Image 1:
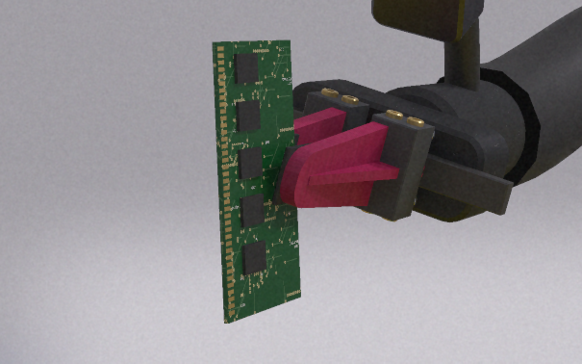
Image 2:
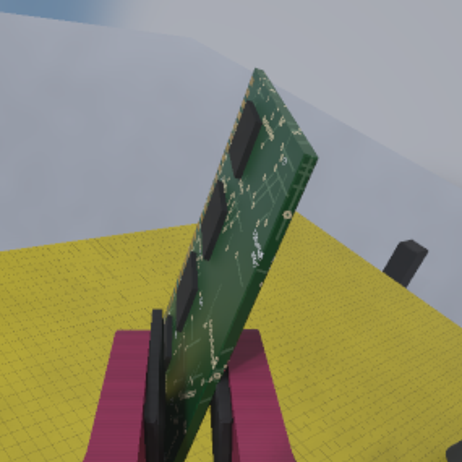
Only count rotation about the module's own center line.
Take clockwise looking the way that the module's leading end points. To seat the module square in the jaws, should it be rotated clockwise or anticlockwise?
Anticlockwise
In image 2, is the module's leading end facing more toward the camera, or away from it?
Away
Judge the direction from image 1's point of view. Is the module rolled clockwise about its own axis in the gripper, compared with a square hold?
No
